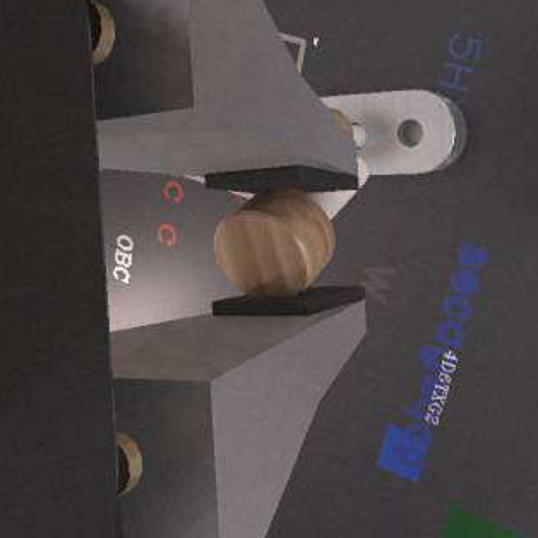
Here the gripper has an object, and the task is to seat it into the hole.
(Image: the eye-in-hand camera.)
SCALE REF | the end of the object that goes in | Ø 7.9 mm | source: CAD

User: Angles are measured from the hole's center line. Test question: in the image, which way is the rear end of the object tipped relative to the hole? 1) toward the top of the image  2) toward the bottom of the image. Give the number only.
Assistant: 2
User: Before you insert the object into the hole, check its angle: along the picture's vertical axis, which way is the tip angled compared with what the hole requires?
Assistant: Up
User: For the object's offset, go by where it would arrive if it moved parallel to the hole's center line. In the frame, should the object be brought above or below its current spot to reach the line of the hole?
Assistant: Above
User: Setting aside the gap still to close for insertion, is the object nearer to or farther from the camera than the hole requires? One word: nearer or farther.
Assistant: nearer
